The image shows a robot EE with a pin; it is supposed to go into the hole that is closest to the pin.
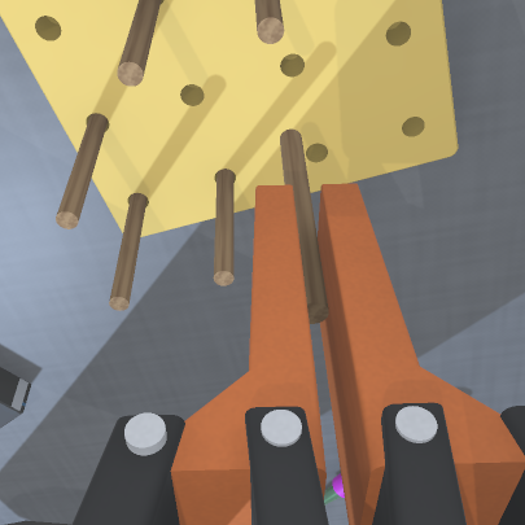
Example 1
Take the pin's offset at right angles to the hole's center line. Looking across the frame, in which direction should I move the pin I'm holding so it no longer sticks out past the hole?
To the right.

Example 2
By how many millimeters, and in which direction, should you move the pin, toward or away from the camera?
2 mm toward the camera

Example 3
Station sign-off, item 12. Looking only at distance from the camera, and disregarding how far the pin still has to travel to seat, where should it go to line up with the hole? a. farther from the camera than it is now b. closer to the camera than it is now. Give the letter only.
b

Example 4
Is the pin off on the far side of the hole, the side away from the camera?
Yes
